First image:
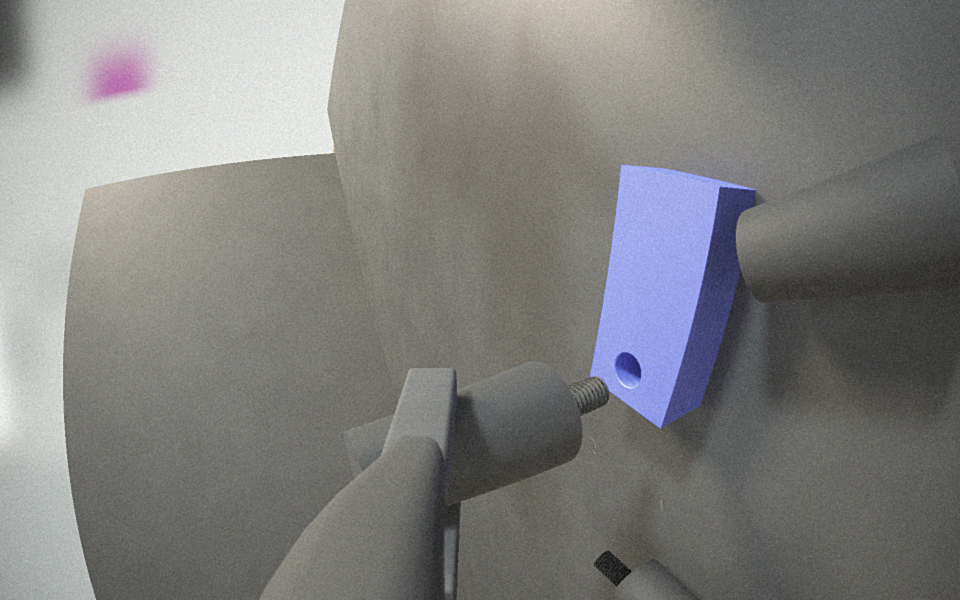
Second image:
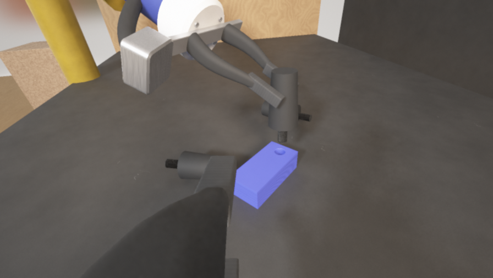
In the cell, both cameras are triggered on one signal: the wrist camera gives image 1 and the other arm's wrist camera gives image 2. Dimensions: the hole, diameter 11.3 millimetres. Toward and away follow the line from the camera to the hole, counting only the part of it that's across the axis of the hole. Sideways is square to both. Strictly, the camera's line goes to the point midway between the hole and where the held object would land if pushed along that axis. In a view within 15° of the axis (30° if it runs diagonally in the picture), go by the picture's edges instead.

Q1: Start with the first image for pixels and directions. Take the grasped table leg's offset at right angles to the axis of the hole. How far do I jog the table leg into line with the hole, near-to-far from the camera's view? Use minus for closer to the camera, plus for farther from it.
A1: -2.8 mm

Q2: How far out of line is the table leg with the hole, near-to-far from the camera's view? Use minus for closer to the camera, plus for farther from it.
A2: +2.8 mm

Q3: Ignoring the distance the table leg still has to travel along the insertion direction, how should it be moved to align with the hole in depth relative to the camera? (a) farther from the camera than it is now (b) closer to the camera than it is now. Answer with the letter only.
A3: b

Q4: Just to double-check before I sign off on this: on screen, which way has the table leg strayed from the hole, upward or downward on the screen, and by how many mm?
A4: Downward, 2.7 mm

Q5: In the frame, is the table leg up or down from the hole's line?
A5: It's down from the line in the frame.

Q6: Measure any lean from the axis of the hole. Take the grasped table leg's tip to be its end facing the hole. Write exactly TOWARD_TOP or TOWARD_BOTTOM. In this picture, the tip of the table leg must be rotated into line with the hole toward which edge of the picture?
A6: TOWARD_BOTTOM

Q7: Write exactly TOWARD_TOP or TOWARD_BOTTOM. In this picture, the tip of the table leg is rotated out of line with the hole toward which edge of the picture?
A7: TOWARD_TOP
